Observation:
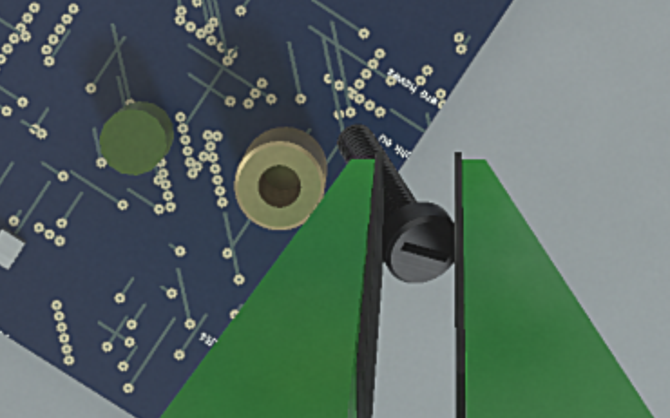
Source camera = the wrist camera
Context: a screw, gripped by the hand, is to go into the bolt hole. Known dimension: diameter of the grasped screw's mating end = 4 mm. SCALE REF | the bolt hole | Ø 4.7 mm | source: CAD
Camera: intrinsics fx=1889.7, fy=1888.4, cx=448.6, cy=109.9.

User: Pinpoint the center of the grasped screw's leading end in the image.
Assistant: [354, 139]
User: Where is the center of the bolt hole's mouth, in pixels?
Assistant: [279, 186]
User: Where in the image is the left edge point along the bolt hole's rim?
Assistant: [257, 186]
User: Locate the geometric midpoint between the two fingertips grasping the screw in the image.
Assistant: [419, 201]
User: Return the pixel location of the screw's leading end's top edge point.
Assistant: [357, 122]
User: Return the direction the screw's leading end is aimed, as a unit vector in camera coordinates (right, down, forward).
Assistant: [-0.35, -0.48, 0.80]
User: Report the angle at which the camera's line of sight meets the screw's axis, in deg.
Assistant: 36 deg
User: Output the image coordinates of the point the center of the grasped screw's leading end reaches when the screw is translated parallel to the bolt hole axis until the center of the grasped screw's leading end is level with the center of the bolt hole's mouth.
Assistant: [355, 129]
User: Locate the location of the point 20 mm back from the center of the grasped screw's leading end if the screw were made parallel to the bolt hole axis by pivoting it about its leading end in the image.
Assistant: [353, 165]
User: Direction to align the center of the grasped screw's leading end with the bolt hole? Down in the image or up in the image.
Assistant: down
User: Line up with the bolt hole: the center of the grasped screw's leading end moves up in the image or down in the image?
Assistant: down
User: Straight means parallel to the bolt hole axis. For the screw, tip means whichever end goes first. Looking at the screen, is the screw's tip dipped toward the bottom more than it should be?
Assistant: No
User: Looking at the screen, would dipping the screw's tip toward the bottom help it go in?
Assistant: Yes
